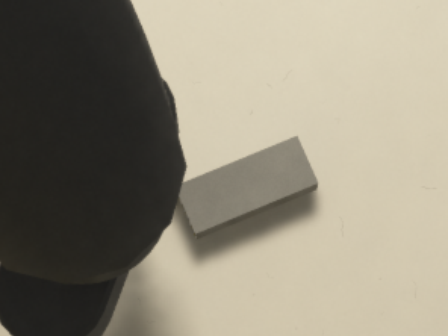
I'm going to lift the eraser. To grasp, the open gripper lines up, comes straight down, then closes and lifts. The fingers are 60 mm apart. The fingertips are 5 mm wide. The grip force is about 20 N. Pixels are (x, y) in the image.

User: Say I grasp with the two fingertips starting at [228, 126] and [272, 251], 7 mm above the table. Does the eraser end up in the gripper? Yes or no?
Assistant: Yes
